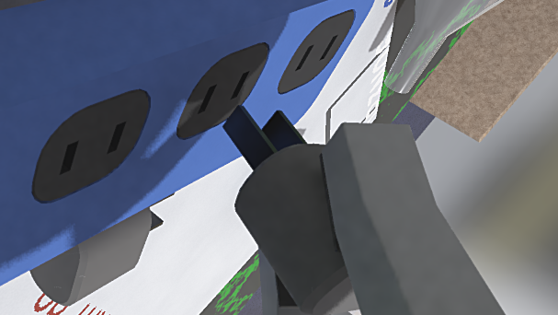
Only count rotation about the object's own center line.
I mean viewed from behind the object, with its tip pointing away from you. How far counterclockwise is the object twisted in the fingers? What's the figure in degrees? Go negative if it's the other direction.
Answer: -28
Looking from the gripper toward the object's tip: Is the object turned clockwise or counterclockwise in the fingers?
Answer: Clockwise
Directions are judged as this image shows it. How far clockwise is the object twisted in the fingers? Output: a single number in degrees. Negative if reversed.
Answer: +28
